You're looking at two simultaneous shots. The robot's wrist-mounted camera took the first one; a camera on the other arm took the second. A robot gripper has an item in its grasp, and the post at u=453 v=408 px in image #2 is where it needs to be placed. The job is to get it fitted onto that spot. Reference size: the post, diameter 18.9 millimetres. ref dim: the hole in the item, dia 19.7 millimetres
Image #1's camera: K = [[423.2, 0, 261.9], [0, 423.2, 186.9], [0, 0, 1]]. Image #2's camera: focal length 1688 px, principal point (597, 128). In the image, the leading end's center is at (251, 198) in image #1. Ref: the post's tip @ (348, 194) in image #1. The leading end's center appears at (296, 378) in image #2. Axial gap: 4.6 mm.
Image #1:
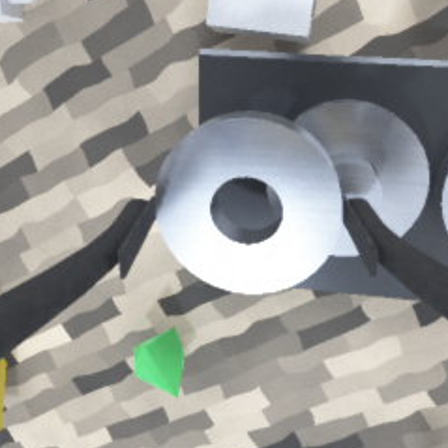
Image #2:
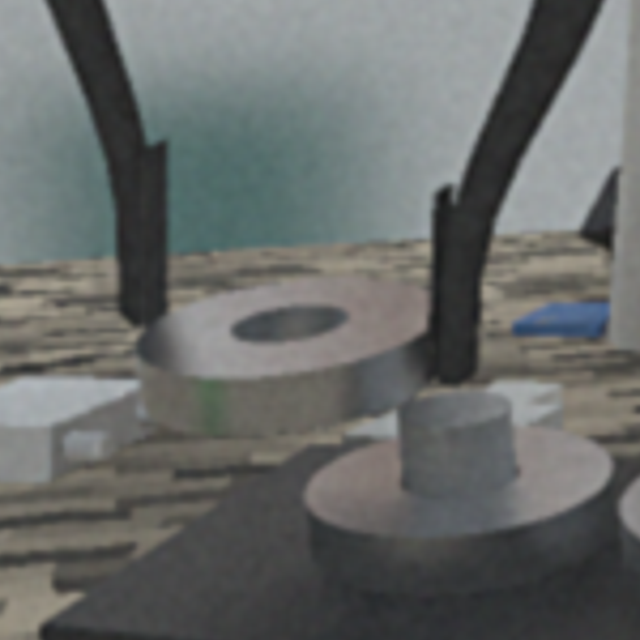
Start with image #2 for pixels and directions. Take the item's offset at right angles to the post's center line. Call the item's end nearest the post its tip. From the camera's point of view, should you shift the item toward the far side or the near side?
The near side

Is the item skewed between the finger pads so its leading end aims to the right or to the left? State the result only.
right

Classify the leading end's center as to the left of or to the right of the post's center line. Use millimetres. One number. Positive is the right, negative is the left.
-25.1

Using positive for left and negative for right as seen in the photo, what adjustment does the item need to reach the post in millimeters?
-25.1 mm

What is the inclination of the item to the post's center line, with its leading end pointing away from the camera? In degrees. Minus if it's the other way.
3
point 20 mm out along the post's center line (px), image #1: (354, 219)
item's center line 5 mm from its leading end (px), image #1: (248, 205)
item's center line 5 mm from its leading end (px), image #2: (293, 350)
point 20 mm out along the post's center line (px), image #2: (443, 289)
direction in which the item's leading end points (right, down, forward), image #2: [0.08, 0.98, 0.21]
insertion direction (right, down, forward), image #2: [0.07, 0.99, 0.15]
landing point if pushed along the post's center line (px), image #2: (299, 405)
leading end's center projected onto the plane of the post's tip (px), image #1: (253, 193)
